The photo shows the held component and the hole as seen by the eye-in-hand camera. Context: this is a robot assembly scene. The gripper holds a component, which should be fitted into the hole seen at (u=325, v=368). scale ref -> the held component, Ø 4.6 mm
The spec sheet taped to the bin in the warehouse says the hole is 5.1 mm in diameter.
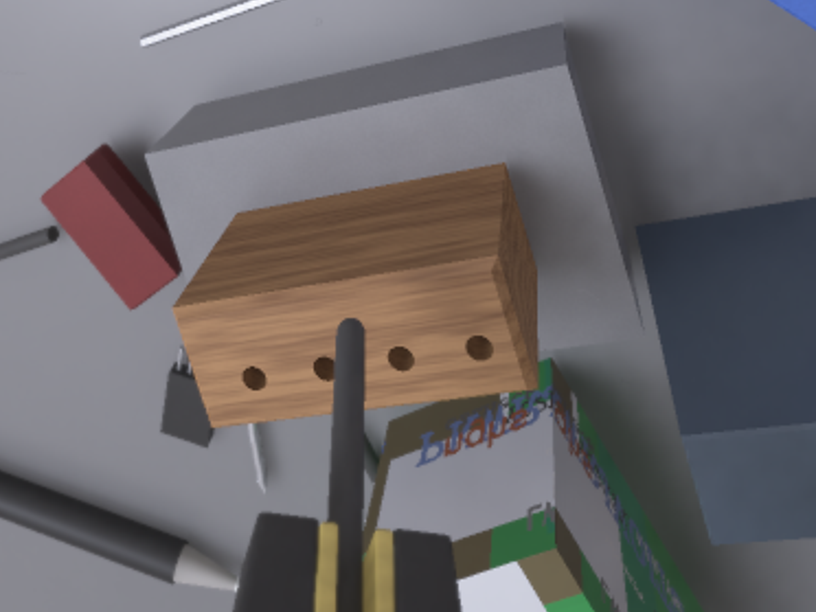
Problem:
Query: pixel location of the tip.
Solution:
(351, 321)

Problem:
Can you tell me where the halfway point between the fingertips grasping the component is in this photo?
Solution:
(345, 554)

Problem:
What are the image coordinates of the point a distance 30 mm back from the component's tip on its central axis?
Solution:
(344, 541)

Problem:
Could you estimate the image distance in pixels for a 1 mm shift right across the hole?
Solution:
5.3

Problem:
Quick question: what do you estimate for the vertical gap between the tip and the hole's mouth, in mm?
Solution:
16.5 mm

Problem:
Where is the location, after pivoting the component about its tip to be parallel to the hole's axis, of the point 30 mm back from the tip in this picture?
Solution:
(293, 490)

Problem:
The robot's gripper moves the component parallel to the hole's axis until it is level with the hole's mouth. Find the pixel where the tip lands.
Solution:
(372, 258)

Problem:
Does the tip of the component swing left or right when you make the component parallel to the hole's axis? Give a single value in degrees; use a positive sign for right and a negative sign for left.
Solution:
16

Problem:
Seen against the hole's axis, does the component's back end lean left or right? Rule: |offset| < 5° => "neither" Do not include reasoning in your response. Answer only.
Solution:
Right

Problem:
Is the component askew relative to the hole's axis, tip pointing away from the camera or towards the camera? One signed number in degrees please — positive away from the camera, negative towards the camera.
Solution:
-11

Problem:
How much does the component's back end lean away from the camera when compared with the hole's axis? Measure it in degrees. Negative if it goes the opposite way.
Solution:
11

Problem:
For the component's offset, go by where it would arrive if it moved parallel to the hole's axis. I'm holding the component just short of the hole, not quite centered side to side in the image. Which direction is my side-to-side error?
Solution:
Rightward.

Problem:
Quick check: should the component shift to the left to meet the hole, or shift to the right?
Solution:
It should shift to the left.

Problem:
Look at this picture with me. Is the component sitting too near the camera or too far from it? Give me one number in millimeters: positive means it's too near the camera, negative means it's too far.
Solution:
+25.5 mm

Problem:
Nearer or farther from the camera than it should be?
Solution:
nearer

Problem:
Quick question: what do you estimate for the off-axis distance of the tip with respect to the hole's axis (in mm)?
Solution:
25.5 mm
